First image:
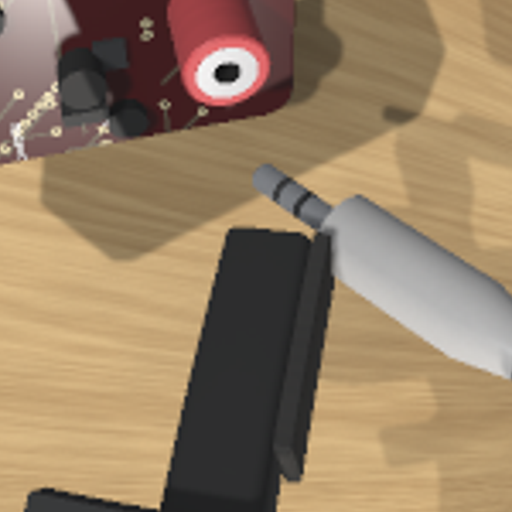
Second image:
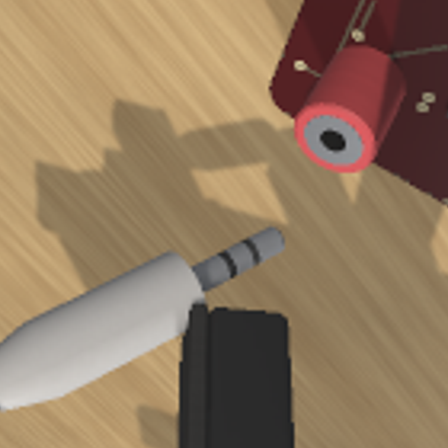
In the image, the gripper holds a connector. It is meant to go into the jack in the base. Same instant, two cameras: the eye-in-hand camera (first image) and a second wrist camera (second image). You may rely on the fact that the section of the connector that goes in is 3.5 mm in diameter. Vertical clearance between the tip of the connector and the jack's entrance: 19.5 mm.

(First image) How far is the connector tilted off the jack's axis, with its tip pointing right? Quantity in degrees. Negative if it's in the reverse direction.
-29

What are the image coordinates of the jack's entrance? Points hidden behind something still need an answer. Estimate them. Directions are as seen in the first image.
x=227, y=73

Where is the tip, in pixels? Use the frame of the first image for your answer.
x=260, y=174

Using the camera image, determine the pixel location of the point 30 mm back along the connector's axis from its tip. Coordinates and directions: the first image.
x=452, y=304

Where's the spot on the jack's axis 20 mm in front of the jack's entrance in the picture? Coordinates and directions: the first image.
x=260, y=177

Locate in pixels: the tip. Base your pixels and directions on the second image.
x=278, y=237

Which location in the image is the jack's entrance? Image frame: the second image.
x=333, y=140

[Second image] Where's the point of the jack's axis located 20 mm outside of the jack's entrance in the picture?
x=277, y=240

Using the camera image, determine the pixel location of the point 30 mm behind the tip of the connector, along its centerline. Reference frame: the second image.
x=67, y=347

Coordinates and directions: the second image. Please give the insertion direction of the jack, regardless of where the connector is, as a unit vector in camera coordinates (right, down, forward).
[0.50, -0.68, 0.54]

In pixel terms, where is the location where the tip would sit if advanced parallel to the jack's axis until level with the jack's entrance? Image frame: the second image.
x=333, y=140

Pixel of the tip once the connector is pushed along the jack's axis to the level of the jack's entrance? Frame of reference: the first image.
x=227, y=72

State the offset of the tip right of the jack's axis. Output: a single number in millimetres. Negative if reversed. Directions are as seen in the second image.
0

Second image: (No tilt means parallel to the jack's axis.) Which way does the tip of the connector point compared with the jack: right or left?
Right
